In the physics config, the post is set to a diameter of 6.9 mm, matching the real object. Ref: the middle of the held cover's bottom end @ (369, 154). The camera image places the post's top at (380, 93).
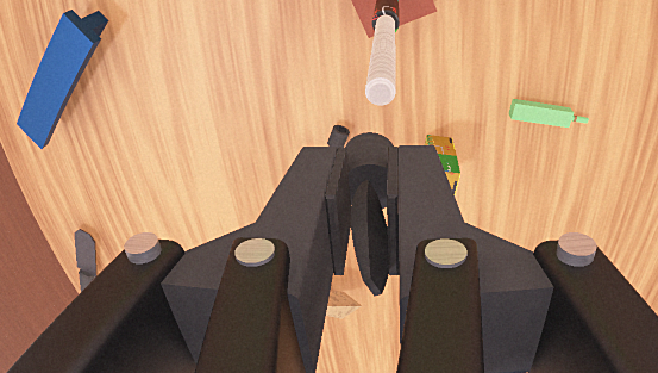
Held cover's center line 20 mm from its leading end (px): (370, 216)
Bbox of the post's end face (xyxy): [369, 83, 390, 103]
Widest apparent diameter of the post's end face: 21 px
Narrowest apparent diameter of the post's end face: 19 px
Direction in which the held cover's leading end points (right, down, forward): [-0.07, -0.50, 0.86]
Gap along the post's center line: 11.7 mm
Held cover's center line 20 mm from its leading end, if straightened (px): (364, 214)
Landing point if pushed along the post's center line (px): (372, 128)
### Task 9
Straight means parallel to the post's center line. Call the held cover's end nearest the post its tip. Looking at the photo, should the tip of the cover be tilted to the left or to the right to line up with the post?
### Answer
To the right.
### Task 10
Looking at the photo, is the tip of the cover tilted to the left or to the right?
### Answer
To the left.
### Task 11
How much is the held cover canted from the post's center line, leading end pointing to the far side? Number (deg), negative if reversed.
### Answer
-1
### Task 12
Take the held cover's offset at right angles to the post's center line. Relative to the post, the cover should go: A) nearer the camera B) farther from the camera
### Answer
A
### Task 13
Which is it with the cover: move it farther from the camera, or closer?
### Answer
Move it closer to the camera, 9.0 mm.
